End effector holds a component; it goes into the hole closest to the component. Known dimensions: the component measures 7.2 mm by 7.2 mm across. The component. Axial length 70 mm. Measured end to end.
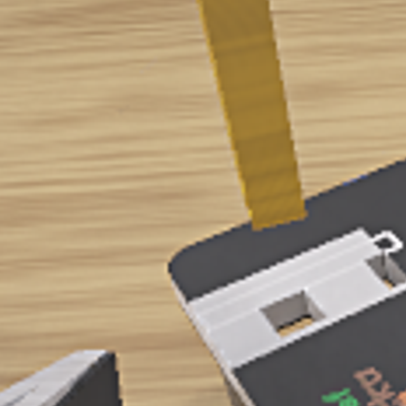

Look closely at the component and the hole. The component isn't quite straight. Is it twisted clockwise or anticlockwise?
clockwise

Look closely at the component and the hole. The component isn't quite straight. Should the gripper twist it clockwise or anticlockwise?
anticlockwise
